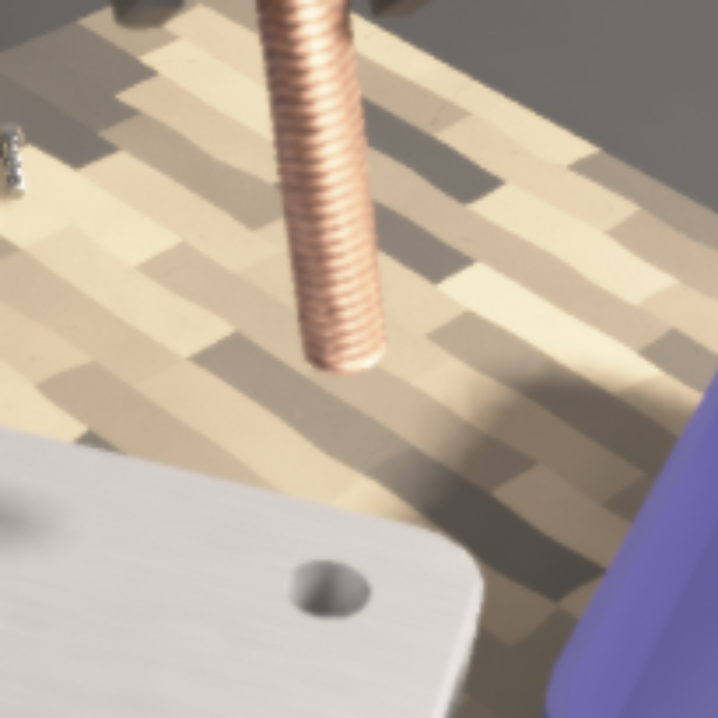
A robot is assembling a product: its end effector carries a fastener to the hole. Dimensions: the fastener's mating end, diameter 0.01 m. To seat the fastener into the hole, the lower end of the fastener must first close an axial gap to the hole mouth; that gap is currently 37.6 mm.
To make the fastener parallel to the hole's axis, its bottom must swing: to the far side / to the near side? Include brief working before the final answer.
If it were straight, the fastener would be seen about 54° from end-on
It's seen about 52° from end-on
Its tail end leans 54 - 52 = 2° to the near side, so its bottom points to the far side
Answer: Near side
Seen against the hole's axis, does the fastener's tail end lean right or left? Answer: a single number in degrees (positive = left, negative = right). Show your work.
Bottom at [344, 350]
30 mm back along its center line: [317, 125]
If it were straight, that would be at [376, 120]
The difference has a component of 57.2 px left
At about 9.38 px/mm, that's 57.2 / 9.38 = 6.1 mm
Its tail end leans asin(6.1 / 30) = 12° that way, so its bottom points right
Answer: 12
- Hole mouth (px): [327, 589]
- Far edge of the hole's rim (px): [331, 560]
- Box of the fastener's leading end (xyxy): [304, 324, 385, 376]
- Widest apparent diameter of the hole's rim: 87 px
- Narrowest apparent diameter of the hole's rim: 58 px
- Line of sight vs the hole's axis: 49°
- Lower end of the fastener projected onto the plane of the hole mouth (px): [312, 592]
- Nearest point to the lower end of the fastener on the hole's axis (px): [361, 347]
